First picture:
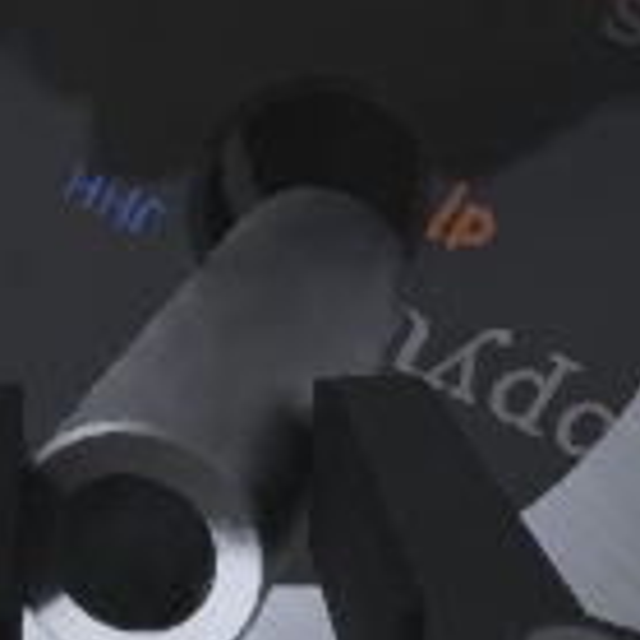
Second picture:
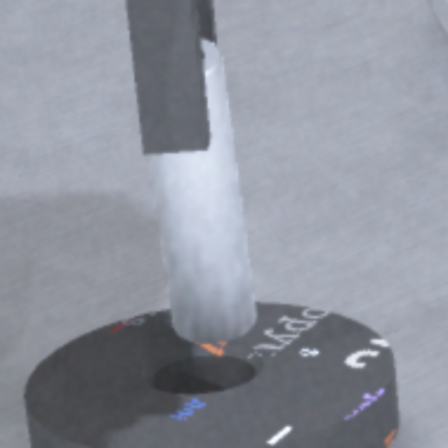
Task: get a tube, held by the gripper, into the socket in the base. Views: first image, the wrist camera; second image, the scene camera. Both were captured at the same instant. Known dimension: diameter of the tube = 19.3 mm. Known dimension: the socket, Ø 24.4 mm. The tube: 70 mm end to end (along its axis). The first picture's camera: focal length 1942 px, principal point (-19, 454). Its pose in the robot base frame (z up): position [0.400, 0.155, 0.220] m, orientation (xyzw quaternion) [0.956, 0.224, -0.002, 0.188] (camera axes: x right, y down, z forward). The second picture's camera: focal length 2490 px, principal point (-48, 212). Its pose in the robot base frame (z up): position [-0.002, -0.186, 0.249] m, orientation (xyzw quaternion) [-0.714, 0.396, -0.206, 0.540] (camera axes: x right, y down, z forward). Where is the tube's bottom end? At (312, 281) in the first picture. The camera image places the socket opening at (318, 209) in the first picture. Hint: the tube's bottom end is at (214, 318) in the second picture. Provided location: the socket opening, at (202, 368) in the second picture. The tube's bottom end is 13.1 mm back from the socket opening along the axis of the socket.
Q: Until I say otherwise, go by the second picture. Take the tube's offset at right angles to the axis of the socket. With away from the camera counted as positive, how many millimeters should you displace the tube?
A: 1.9 mm
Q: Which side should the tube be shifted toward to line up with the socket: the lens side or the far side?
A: the far side
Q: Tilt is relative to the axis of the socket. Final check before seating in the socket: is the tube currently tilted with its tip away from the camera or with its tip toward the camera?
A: It is tilted with its tip 14° away from the camera.
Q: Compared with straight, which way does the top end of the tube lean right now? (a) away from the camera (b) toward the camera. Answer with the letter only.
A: b
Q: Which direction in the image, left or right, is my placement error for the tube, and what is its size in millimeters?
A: Right, 4.0 mm
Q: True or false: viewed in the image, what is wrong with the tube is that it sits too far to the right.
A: True
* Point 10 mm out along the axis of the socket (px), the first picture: (326, 233)
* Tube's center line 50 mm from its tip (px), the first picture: (198, 454)
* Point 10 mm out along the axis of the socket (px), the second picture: (198, 329)
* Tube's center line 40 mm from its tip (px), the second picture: (193, 174)
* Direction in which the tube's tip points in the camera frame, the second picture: [0.17, 0.82, 0.55]
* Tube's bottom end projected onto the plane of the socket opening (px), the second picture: (220, 370)
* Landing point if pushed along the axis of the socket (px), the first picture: (304, 247)
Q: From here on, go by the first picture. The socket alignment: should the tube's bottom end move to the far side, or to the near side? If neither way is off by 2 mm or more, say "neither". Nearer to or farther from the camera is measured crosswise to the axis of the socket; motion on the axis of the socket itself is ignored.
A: Near side
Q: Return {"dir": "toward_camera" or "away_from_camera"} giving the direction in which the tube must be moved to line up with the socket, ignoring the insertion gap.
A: {"dir": "toward_camera"}
